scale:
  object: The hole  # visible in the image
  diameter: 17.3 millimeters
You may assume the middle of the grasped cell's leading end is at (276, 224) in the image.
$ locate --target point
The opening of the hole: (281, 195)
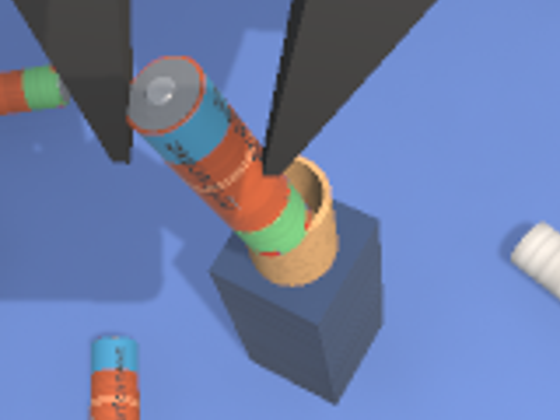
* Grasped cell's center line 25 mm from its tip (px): (226, 166)
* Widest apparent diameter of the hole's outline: 84 px
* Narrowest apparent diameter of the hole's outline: 74 px
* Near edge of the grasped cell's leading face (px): (284, 254)
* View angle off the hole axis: 28 deg
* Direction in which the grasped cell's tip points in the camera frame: [0.43, 0.34, 0.84]
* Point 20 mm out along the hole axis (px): (269, 146)
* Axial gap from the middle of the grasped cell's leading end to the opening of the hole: 3 mm
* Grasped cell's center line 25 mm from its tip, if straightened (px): (260, 162)
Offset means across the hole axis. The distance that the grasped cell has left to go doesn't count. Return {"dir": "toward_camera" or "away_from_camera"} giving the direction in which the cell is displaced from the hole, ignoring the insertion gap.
{"dir": "toward_camera"}
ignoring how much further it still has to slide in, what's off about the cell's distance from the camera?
it's too close
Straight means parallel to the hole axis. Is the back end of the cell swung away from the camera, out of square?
Yes
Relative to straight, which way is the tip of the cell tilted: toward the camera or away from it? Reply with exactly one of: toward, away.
toward
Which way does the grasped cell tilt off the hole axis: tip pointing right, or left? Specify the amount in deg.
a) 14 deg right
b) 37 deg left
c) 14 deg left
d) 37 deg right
a
